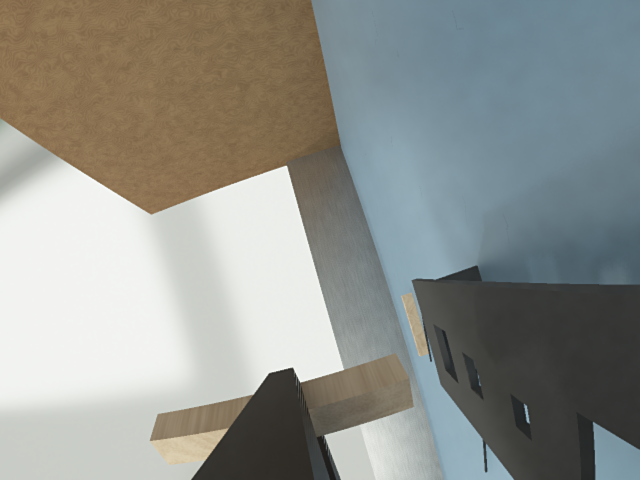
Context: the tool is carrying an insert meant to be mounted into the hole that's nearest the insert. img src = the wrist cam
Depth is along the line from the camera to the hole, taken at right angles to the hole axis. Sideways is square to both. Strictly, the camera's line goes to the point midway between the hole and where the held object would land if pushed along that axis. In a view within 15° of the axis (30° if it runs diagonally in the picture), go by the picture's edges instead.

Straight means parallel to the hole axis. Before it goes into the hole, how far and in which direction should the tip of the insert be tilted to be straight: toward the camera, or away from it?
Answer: 5° toward the camera

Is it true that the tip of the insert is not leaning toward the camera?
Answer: Yes

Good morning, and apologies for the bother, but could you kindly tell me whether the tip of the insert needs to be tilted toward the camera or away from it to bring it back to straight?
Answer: Toward

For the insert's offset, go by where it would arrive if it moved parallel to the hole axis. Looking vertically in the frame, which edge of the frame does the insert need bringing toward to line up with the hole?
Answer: The bottom edge

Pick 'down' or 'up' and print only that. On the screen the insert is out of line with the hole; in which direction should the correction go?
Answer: down

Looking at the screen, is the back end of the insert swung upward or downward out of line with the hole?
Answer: downward

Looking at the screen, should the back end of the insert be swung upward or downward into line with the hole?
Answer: upward

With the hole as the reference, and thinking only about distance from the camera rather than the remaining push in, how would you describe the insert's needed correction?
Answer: Further from the camera

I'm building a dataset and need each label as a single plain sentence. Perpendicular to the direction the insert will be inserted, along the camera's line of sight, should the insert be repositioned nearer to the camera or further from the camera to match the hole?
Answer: It should be repositioned further from the camera.

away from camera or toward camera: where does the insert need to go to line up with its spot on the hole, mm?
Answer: away from camera, 4.0 mm
